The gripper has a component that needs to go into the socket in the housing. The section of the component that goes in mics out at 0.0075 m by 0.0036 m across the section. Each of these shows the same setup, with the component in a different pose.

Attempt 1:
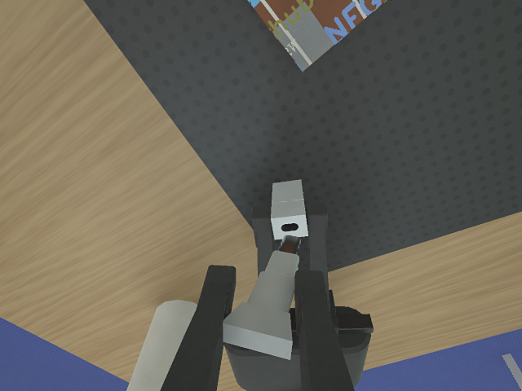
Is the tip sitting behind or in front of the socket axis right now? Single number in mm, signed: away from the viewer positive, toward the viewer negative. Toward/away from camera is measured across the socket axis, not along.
-1.3
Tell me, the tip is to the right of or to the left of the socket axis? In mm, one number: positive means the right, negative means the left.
0.9
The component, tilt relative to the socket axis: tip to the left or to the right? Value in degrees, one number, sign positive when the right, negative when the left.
13

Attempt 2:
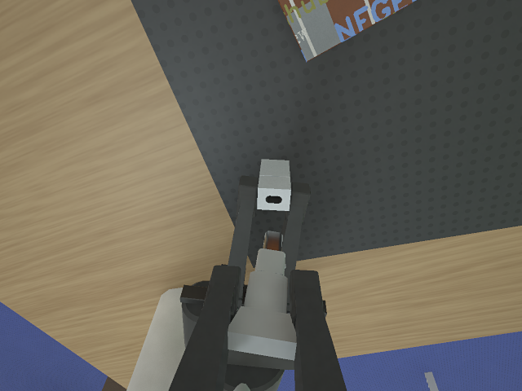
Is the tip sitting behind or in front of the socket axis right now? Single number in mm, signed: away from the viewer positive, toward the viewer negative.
4.4
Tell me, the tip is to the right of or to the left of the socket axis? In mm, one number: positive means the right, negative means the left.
0.5
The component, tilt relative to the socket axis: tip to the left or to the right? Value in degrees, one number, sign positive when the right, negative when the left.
3

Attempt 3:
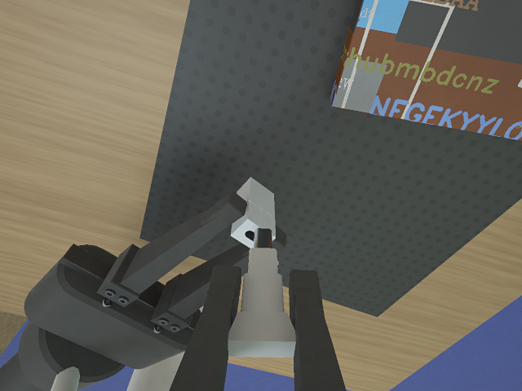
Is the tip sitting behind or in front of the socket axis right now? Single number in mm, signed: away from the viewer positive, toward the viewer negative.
-3.7
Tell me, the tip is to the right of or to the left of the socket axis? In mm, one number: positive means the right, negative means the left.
4.1
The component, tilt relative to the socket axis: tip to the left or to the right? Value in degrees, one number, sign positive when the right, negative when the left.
0

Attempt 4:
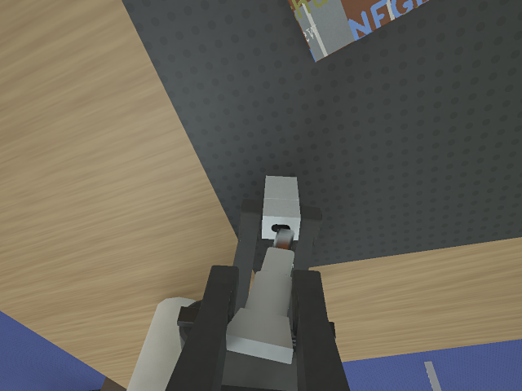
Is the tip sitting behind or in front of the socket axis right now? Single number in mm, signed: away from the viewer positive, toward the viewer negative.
1.4
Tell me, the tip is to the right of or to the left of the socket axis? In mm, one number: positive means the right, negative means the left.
2.2
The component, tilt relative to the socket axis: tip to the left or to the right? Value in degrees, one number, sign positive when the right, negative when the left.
10
